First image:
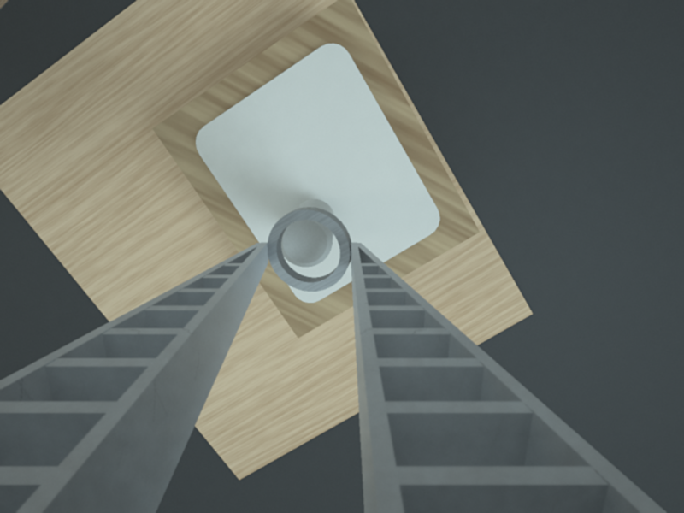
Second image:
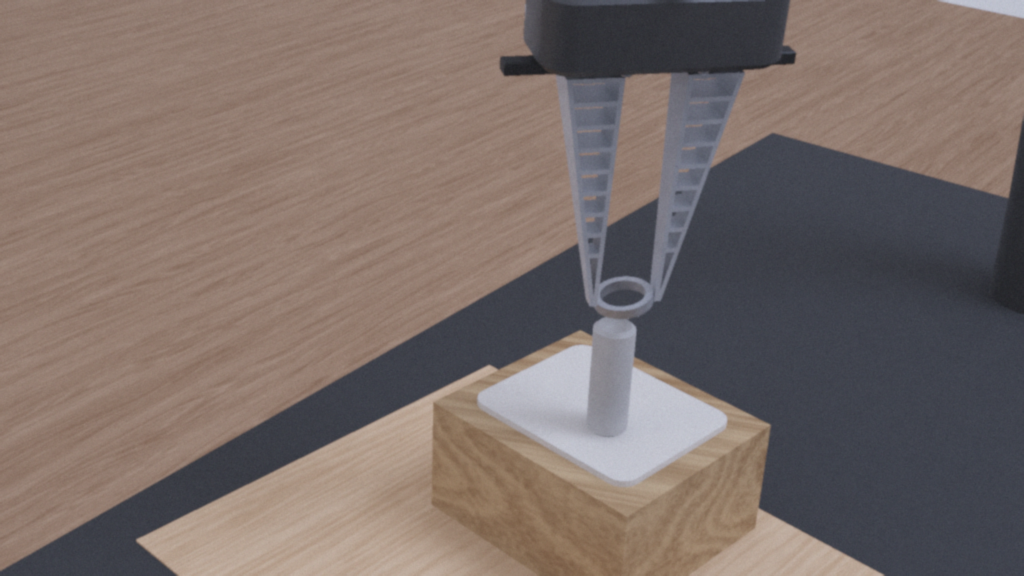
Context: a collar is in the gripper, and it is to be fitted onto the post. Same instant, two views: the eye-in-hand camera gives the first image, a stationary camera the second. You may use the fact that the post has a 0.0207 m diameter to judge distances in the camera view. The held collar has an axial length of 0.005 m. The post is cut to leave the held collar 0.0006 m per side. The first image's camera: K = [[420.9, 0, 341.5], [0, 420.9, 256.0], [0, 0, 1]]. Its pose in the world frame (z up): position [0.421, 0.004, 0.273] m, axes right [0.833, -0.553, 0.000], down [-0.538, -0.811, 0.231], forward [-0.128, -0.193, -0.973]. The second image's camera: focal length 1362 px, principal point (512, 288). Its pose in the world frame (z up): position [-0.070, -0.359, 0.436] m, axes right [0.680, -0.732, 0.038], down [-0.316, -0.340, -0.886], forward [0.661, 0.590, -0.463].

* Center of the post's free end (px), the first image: (304, 241)
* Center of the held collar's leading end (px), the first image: (311, 247)
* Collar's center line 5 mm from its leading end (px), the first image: (308, 251)
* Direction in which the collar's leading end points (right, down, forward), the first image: [0.17, -0.29, 0.94]
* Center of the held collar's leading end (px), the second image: (623, 302)
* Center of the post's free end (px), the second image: (615, 324)
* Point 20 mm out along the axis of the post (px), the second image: (618, 288)
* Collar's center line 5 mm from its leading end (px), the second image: (622, 293)
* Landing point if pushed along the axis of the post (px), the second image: (621, 323)
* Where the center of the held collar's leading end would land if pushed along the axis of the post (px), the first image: (313, 240)

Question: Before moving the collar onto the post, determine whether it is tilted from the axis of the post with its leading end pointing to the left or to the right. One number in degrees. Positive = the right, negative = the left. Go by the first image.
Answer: 10

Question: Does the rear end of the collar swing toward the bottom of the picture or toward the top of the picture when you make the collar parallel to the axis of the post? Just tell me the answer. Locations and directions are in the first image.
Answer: Up
